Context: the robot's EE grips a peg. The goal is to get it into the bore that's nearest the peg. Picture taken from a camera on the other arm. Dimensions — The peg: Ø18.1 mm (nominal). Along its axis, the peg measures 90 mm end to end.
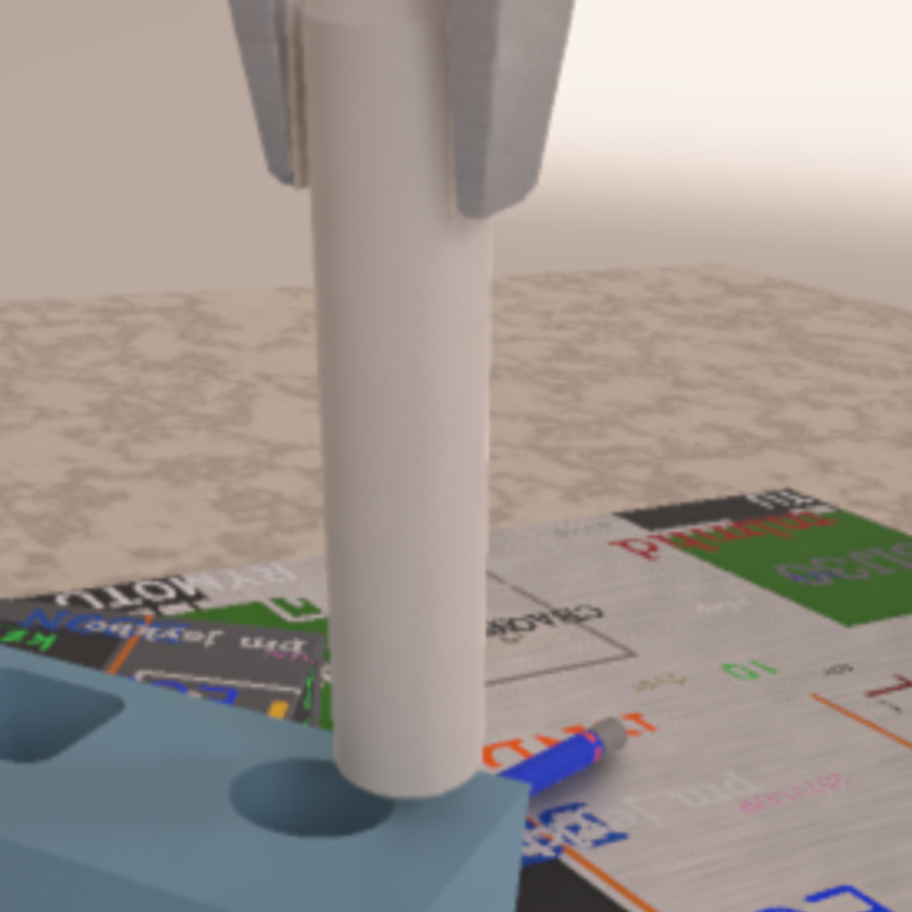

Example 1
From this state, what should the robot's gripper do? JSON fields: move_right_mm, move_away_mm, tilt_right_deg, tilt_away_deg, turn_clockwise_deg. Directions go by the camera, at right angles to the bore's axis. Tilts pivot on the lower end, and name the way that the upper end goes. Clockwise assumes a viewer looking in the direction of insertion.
{"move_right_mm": -11.6, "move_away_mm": -2.9, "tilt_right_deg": 5, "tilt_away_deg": 9, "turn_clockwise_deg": 0}
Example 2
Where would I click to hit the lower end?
(408, 765)
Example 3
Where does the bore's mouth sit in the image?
(311, 796)
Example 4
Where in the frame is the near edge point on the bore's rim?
(306, 837)
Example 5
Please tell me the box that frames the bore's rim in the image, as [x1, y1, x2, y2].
[228, 758, 395, 838]
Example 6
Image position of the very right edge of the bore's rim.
(395, 803)
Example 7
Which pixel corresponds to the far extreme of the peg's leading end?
(408, 732)
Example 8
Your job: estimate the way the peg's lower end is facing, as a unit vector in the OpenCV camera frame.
[0.05, 0.84, 0.54]
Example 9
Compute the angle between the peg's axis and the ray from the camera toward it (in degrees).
54
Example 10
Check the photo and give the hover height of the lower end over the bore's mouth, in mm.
4
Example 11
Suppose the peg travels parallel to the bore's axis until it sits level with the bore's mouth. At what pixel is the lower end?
(406, 792)
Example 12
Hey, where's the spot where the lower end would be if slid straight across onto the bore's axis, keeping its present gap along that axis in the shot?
(313, 768)
